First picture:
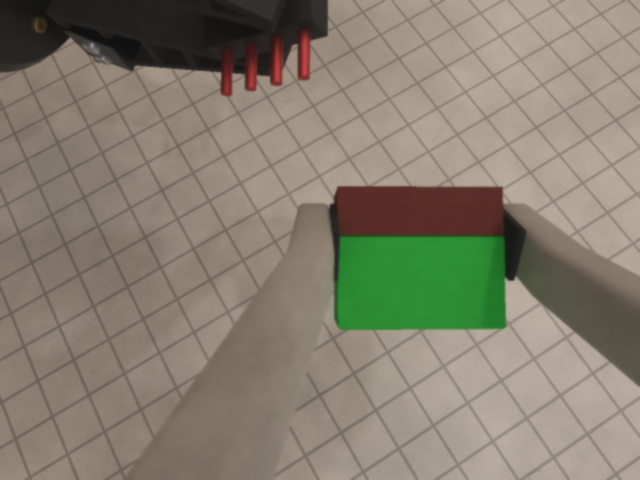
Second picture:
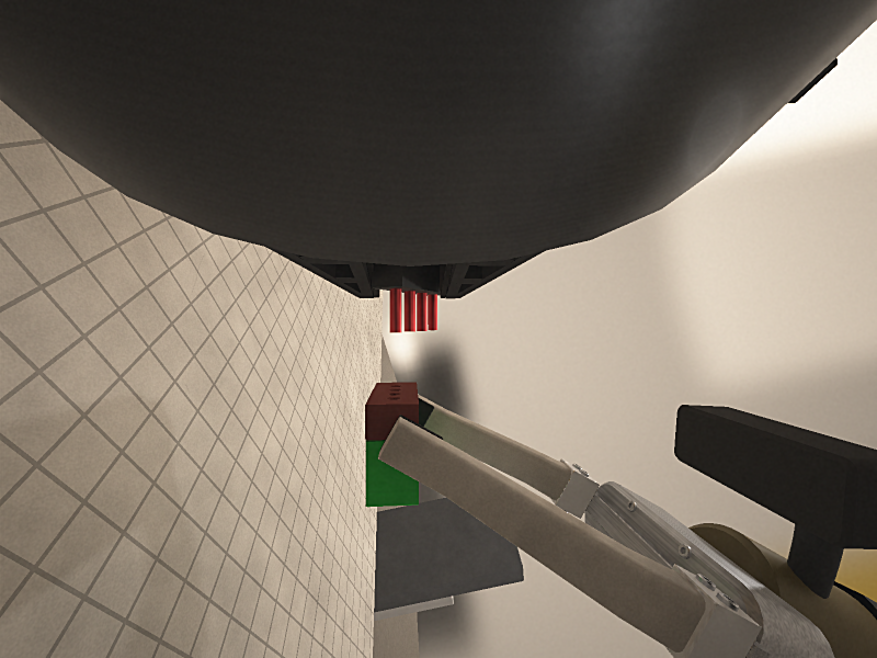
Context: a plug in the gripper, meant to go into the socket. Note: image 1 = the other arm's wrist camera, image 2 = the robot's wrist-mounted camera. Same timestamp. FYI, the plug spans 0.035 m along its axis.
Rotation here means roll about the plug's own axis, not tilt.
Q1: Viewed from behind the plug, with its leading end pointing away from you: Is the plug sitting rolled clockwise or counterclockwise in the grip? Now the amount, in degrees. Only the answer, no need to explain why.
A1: clockwise, 28°
